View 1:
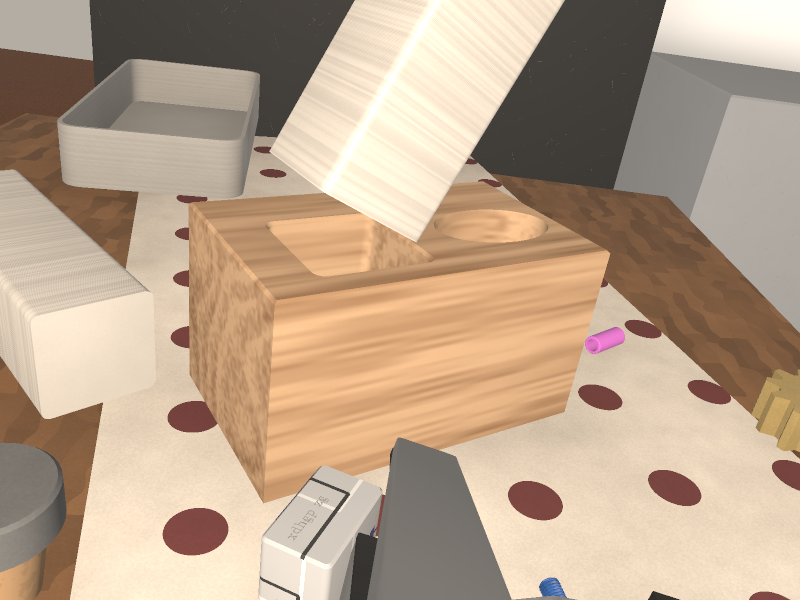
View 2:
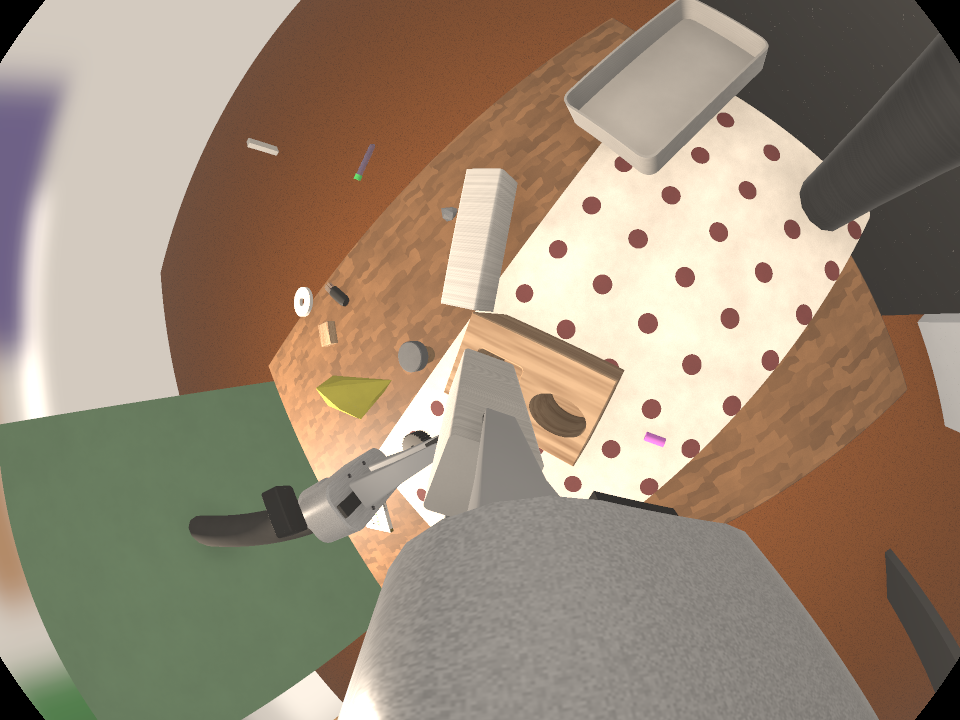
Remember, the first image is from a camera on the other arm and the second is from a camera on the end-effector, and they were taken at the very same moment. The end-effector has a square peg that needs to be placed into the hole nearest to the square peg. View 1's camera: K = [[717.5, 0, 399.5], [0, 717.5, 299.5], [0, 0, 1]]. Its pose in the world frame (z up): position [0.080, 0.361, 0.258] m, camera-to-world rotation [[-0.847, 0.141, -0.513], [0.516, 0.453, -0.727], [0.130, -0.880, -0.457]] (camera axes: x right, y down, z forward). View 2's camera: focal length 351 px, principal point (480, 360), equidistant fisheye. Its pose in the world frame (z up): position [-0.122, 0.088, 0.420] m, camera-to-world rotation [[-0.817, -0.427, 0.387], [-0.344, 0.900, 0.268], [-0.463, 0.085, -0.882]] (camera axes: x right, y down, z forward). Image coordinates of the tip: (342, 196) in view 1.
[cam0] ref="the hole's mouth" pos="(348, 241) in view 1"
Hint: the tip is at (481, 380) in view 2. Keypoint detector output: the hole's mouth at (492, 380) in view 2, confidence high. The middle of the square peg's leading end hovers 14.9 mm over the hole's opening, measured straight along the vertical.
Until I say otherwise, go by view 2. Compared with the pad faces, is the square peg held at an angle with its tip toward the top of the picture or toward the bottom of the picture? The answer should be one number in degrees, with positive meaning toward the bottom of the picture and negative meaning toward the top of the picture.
0
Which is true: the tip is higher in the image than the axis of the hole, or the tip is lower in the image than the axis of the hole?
Higher
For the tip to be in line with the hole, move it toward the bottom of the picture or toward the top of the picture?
Down
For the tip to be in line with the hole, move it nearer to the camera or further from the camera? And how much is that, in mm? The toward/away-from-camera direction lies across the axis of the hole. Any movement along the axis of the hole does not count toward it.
1.2 mm nearer
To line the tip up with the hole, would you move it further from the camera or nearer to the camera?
Nearer
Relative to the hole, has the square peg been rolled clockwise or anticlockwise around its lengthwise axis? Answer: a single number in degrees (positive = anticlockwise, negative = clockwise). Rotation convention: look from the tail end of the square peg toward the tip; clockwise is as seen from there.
0
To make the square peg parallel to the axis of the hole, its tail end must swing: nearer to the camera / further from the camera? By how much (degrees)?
23° further
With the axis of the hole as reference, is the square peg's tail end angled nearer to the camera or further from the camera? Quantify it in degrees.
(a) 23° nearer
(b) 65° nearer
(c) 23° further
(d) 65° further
a
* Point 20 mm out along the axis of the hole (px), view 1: (354, 182)
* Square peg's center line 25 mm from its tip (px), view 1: (384, 126)
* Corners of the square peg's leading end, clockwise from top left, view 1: (266, 149), (358, 200), (420, 244), (323, 191)
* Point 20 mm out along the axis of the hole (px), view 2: (480, 384)
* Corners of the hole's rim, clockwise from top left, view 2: (480, 347), (523, 369), (504, 414), (463, 391)
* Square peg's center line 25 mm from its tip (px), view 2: (481, 391)
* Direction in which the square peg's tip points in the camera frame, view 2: [0.00, -0.27, 0.96]
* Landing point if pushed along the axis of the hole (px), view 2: (489, 377)
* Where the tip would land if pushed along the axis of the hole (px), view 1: (338, 240)
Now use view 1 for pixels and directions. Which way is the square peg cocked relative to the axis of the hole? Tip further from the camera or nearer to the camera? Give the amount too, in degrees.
16° nearer
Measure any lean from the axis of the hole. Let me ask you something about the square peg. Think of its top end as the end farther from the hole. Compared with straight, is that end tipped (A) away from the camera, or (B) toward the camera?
A
